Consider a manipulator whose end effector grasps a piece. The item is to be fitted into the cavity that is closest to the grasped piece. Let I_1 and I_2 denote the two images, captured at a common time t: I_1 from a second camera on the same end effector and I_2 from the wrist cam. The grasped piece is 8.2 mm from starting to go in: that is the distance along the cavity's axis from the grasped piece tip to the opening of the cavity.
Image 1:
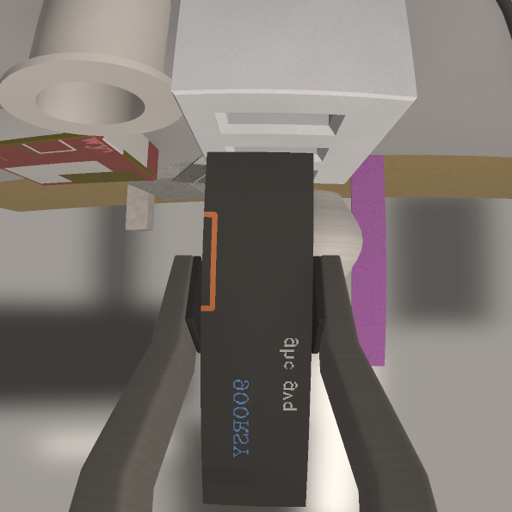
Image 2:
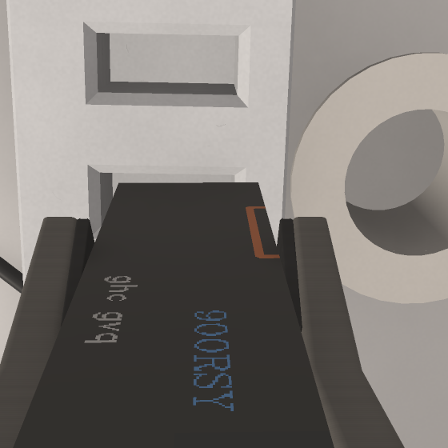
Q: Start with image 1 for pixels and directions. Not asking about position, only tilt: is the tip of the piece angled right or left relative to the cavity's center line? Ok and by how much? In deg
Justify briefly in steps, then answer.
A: Tip at (260, 157)
50 mm back along its center line: (256, 368)
If it were straight, that would be at (259, 367)
The difference has a component of 2.6 px left
At about 4.26 px/mm, that's 2.6 / 4.26 = 0.6 mm
Its tail end leans asin(0.6 / 50) = 1° that way, so its tip points right
So: 1° right

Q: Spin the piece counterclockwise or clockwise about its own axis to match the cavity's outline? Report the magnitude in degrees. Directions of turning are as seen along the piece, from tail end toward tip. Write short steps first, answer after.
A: Across its tip, its midline runs from (210, 157) to (311, 158)
Matched to the cavity, that would run from (209, 157) to (311, 159)
So it's rolled about 1° counterclockwise
So: 1° clockwise

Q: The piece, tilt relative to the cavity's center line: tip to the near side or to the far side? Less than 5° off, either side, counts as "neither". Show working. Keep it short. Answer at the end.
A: Tip at (260, 157)
50 mm back along its center line: (256, 368)
If it were straight, that would be at (259, 367)
The difference has a component of 1.0 px to the near side
At about 0.89 px/mm, that's 1.0 / 0.89 = 1.1 mm
Its tail end leans asin(1.1 / 50) = 1° that way, so its tip points to the far side
So: neither

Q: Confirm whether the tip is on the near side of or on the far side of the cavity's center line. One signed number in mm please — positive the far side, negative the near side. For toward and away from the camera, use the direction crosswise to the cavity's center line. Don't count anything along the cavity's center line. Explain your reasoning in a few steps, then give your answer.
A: Image 1: tip at (260, 157), cavity at (279, 124)
Image 2: tip at (188, 208), cavity at (166, 203)
Let g be the gap along the axis, d the offset away from image 1's camera, and s the offset to the right in image 1
s ≈ -4.4 mm
In image 1 it looks 8.2 mm out along the axis: 0.94 g + 0.35 d + 0.01 s = 8.2
In image 2 it looks 0.0 mm out along the axis: 0.28 g - 0.94 d + 0.19 s = 0.0
Solving: g = 8.2 mm, d = 1.6 mm
So: 1.6
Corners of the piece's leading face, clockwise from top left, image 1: (207, 151), (313, 152), (310, 164), (212, 163)
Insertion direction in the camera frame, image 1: [0.01, -1.00, 0.06]
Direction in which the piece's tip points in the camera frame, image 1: [0.02, -1.00, 0.08]
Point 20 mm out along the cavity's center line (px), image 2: (159, 237)
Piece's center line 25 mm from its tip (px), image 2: (186, 260)
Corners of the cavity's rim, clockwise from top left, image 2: (98, 175), (235, 177), (233, 231), (99, 229)
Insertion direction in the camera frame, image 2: [-0.01, -0.29, 0.96]
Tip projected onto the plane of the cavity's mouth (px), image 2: (190, 195)
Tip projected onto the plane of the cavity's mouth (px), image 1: (261, 126)
